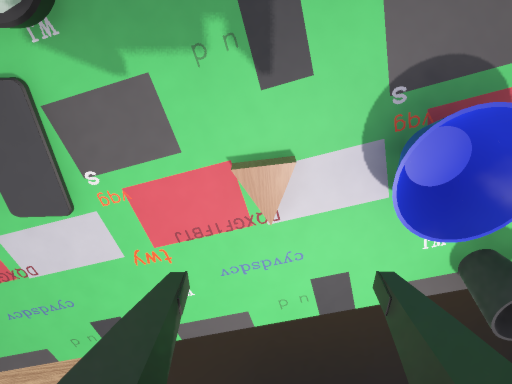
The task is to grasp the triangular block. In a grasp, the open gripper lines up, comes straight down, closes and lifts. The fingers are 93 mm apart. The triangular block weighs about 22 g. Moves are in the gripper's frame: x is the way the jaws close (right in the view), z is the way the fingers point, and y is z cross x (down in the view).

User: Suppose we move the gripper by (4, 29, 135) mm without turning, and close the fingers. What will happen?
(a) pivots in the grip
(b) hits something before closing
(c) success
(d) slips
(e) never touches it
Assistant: e

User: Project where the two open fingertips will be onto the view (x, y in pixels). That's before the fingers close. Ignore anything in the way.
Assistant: (226, 199) and (325, 198)

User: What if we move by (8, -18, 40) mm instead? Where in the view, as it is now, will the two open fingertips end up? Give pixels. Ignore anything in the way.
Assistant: (213, 208) and (370, 207)

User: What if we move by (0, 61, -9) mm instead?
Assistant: (197, 370) and (361, 370)

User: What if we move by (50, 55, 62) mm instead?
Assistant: (278, 273) and (399, 273)

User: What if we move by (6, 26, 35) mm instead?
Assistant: (213, 270) and (357, 270)

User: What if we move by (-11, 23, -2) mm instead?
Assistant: (172, 313) and (346, 313)

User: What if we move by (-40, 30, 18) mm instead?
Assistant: (135, 294) and (288, 294)

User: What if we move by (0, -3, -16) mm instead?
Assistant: (180, 299) and (387, 299)
